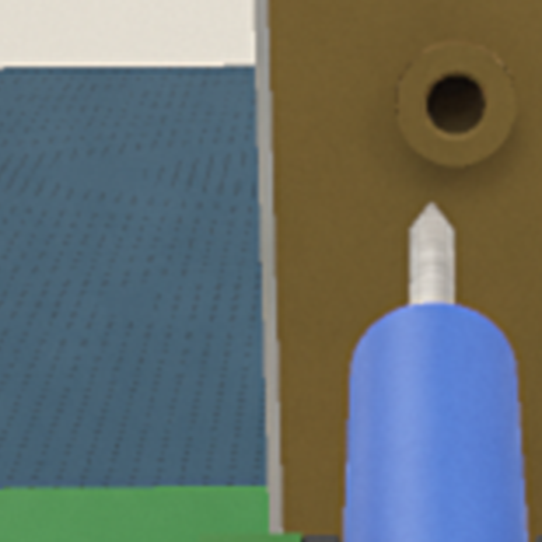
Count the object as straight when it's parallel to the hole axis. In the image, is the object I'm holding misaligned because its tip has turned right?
Yes
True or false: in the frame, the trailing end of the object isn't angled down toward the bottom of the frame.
False
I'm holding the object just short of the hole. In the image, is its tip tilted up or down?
Up
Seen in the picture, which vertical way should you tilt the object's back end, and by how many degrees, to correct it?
Up, 13°
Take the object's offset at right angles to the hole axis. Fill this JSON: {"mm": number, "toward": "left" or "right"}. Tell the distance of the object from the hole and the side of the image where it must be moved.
{"mm": 2, "toward": "right"}
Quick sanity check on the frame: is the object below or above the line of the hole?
Below
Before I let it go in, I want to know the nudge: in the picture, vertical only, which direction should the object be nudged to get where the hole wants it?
Up
